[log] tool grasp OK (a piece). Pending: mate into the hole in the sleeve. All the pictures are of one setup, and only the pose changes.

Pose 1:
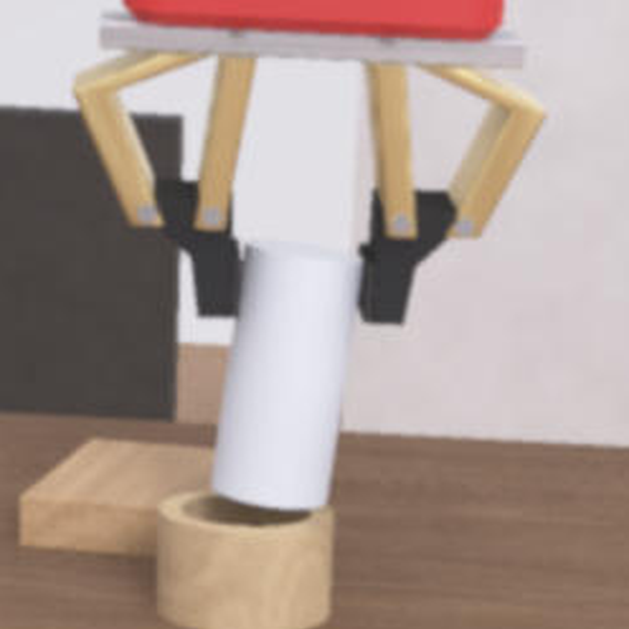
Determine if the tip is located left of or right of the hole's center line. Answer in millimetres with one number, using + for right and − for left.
5.3
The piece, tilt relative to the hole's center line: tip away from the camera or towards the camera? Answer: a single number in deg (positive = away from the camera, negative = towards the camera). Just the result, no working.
-1

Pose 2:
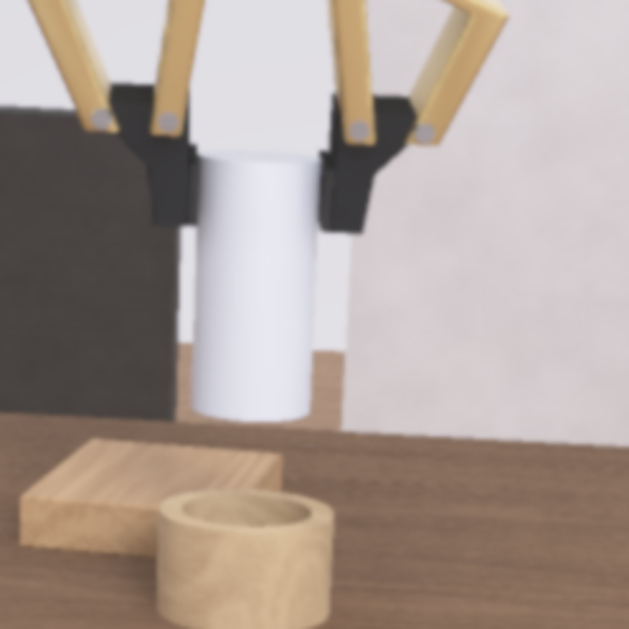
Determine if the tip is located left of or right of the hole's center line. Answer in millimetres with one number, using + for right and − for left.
0.0
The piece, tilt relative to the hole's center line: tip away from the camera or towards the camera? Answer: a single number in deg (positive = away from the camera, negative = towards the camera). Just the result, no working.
0

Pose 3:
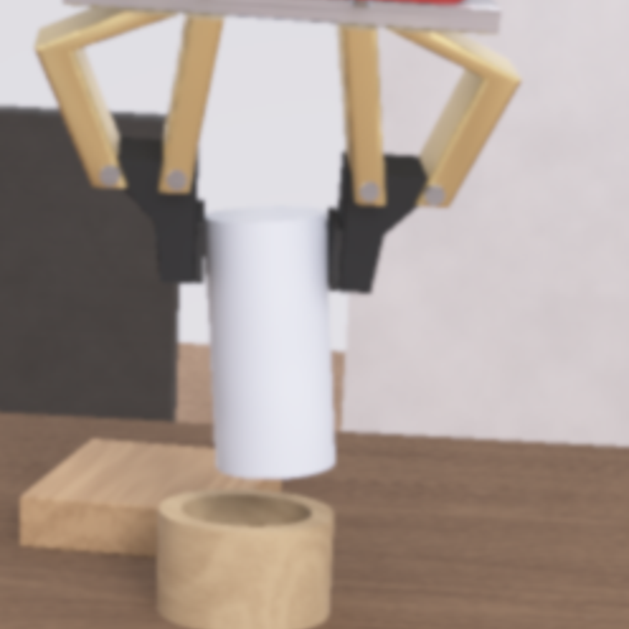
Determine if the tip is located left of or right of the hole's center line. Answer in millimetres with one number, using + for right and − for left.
6.6
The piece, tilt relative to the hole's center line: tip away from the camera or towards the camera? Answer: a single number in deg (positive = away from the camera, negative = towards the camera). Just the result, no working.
1

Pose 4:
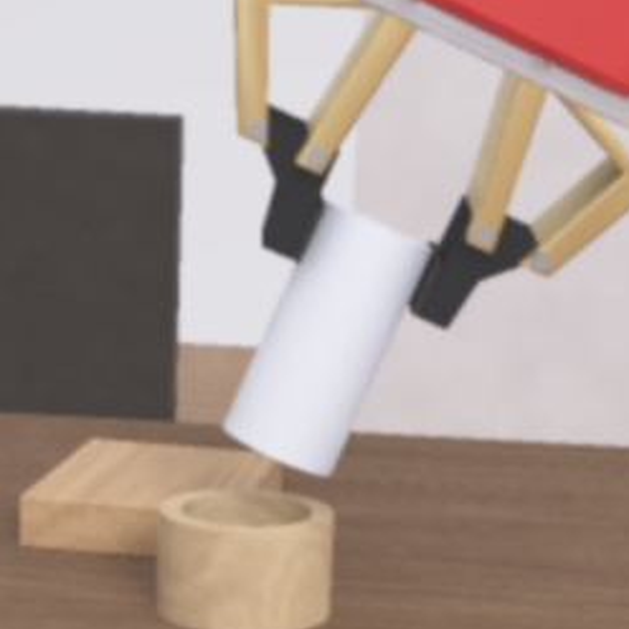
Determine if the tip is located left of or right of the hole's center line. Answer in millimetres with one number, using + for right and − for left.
6.9
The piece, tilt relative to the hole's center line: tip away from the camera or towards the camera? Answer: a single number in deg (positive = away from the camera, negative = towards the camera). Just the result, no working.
-4

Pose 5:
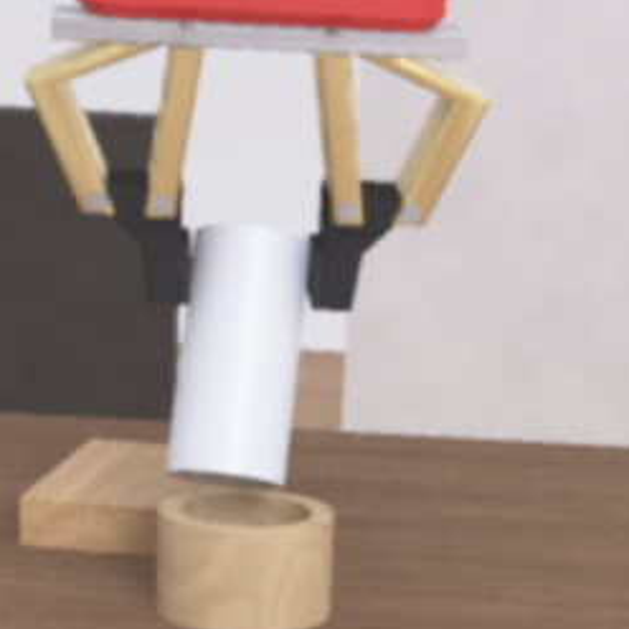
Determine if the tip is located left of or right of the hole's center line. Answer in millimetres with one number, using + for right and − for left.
-5.6
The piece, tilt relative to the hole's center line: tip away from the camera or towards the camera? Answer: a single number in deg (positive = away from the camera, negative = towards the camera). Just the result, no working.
-21

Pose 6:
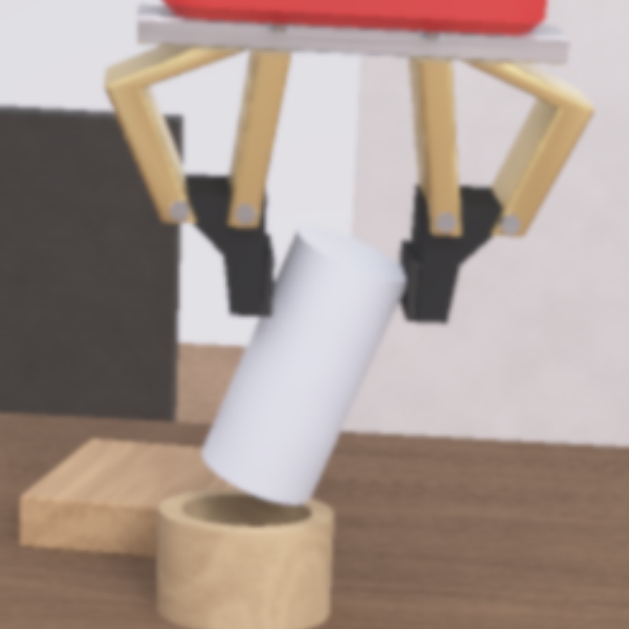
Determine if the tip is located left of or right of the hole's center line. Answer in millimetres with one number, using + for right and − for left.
2.1
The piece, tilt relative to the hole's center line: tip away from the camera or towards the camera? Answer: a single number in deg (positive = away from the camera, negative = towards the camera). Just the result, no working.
7

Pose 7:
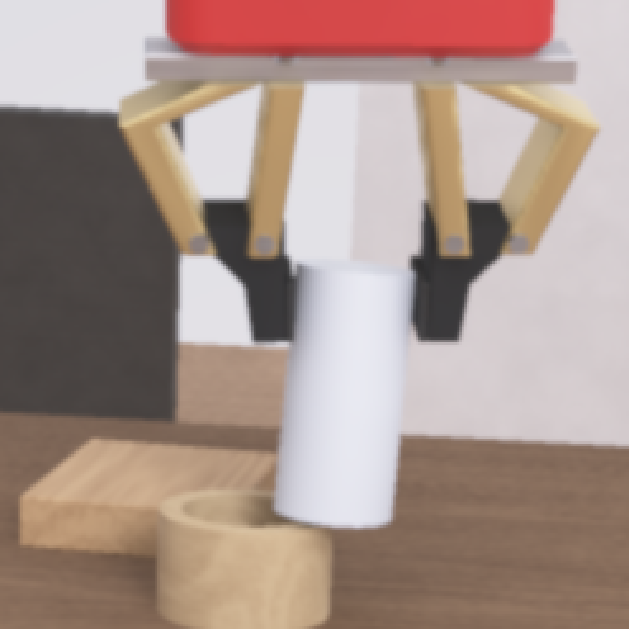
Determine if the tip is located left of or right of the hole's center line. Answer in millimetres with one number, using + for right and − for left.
21.2
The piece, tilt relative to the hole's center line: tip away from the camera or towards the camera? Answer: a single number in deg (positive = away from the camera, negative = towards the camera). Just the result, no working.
-2

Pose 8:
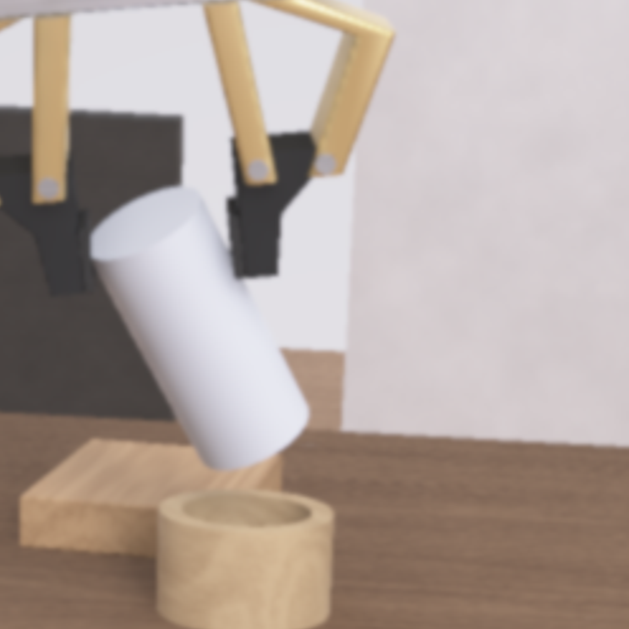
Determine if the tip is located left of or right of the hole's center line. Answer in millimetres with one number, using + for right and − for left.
1.0
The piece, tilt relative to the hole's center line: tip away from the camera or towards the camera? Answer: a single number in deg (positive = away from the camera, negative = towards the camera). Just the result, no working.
19
